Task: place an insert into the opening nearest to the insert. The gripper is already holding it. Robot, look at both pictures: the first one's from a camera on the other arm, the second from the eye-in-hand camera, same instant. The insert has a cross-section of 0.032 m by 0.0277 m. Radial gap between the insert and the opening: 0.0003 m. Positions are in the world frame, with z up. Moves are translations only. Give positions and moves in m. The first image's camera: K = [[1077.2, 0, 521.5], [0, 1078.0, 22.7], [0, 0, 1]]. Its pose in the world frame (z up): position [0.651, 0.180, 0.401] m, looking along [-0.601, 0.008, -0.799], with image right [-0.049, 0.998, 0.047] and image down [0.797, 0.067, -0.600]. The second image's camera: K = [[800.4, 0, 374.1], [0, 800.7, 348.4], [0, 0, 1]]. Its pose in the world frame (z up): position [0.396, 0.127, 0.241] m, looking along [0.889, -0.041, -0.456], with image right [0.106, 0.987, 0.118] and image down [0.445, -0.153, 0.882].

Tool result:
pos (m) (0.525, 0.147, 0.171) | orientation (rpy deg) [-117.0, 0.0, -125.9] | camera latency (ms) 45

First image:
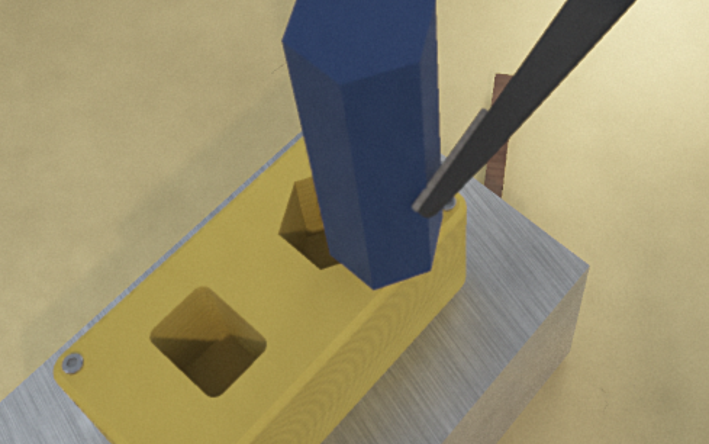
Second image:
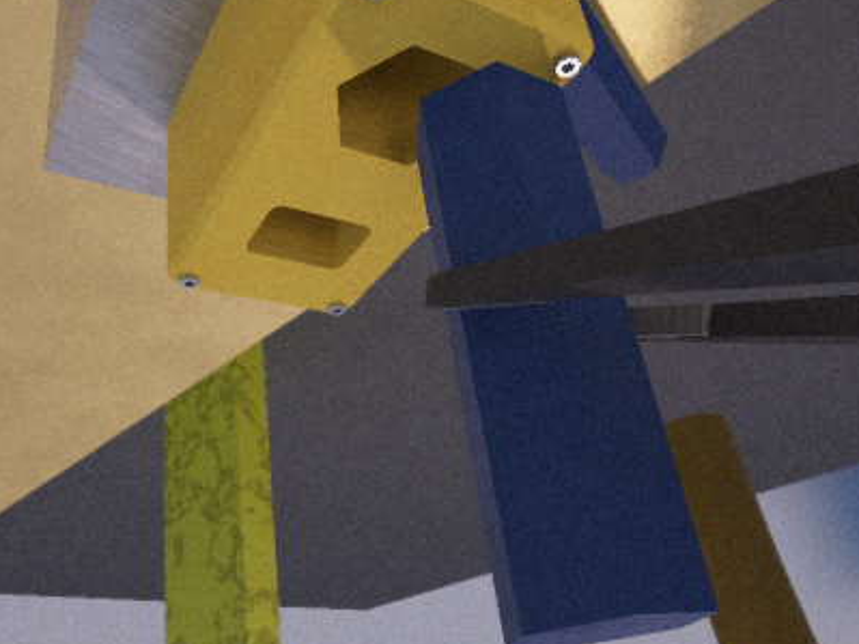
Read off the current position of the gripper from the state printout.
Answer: (0.525, 0.147, 0.171)
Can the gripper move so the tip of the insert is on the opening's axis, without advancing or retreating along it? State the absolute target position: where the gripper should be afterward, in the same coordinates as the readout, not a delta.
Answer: (0.519, 0.132, 0.171)
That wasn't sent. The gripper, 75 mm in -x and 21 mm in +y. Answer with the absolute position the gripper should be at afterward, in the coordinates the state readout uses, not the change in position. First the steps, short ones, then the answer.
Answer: Now at (0.525, 0.147, 0.171)
Move by (-0.075, 0.021, 0.000)
x: 0.525 - 0.075 = 0.450
y: 0.147 + 0.021 = 0.168
z: 0.171 + 0.000 = 0.171
Answer: (0.450, 0.168, 0.171)
